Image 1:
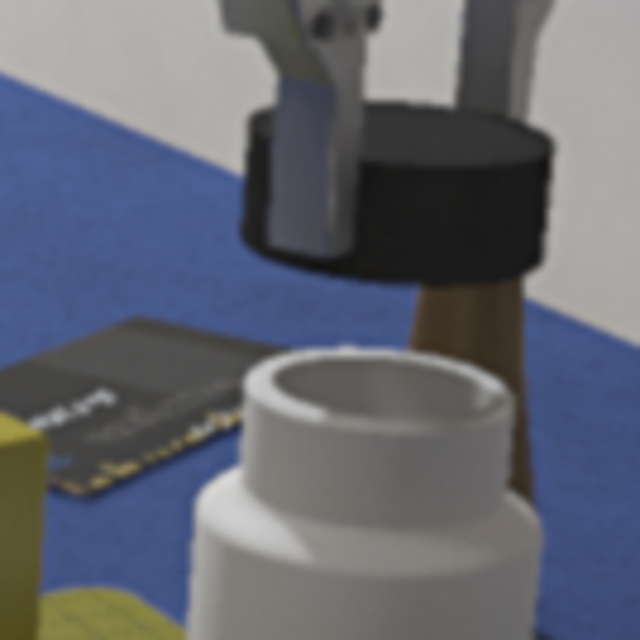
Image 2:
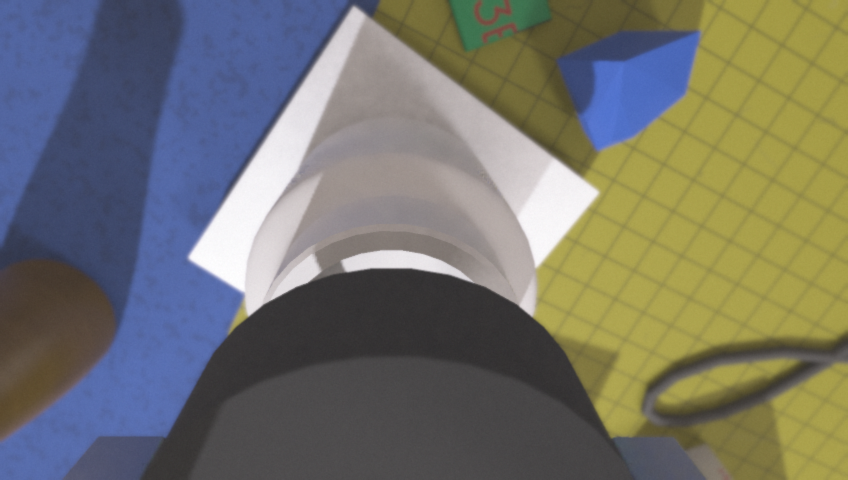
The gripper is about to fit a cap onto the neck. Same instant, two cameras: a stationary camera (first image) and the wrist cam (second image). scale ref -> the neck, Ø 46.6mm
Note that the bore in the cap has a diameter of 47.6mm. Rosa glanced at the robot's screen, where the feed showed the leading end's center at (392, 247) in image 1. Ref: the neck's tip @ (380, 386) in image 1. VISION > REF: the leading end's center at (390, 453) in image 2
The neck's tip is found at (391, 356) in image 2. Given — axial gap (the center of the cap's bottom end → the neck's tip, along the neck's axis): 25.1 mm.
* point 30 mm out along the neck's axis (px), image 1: (394, 219)
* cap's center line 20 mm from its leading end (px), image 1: (401, 134)
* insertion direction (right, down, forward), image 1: [-0.08, 0.97, 0.24]
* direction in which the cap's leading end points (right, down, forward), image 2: [-0.04, -0.32, 0.95]
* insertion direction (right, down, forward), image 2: [-0.04, -0.32, 0.95]
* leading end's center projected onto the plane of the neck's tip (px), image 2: (391, 356)
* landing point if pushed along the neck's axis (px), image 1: (380, 386)
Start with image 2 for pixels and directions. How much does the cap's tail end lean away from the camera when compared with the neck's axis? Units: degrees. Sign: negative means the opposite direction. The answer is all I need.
+0.1
